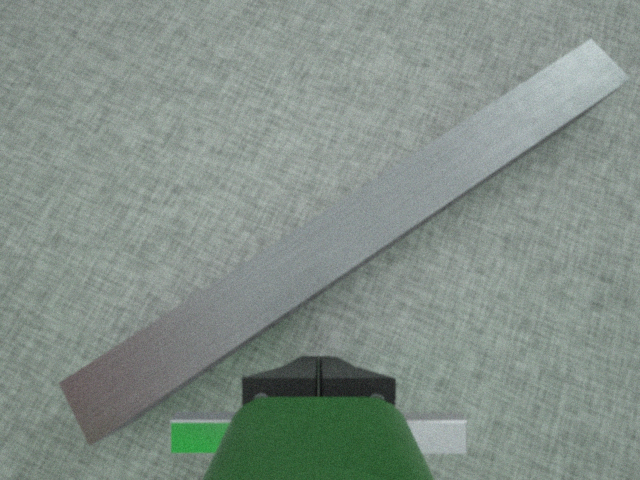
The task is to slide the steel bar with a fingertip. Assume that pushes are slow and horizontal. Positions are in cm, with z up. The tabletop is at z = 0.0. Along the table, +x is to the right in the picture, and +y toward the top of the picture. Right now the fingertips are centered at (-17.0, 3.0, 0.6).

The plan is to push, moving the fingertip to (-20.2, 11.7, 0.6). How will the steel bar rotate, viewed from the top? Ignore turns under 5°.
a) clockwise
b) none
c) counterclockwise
a

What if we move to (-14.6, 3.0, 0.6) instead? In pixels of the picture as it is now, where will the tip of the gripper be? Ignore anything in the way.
(373, 368)

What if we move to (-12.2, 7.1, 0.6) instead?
(419, 277)
